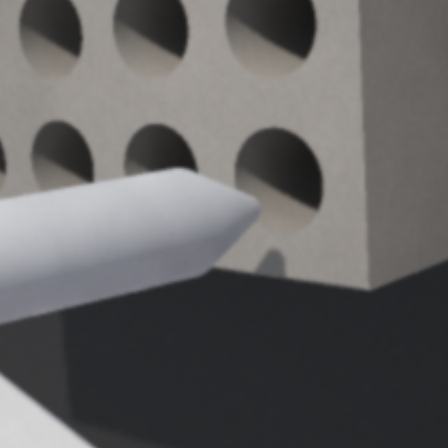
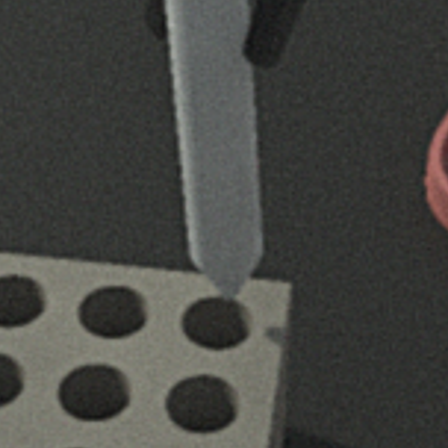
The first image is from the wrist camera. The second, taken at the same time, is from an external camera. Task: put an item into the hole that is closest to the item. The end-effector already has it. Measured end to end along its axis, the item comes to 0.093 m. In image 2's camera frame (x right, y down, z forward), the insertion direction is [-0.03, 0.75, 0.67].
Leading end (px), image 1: (250, 209)
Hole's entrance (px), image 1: (277, 180)
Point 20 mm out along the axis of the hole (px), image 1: (175, 211)
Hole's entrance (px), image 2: (217, 322)
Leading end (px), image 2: (229, 292)
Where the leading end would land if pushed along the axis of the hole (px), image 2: (229, 318)
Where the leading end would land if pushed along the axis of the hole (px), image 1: (287, 197)
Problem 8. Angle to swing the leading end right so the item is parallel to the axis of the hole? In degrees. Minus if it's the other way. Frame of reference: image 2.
-4
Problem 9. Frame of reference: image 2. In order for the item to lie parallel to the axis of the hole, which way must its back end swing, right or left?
Right
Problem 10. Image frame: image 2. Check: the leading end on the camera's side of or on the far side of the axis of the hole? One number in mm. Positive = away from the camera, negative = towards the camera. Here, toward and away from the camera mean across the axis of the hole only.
1.2
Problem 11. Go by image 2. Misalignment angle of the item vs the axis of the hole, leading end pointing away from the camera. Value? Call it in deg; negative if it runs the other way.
1
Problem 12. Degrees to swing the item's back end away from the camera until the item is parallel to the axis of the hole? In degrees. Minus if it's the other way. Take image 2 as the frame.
1
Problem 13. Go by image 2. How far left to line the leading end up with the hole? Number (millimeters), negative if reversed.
2.3
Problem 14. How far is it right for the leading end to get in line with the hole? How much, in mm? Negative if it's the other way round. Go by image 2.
-2.3
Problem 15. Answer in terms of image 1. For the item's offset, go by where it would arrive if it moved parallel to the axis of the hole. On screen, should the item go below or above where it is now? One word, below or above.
above
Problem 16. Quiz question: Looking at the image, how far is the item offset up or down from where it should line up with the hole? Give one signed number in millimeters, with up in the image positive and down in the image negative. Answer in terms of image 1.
-2.5 mm
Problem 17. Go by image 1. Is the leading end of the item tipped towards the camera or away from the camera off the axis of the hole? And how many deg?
1° towards
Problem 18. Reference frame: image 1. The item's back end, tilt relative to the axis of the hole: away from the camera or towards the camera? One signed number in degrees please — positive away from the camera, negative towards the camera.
1
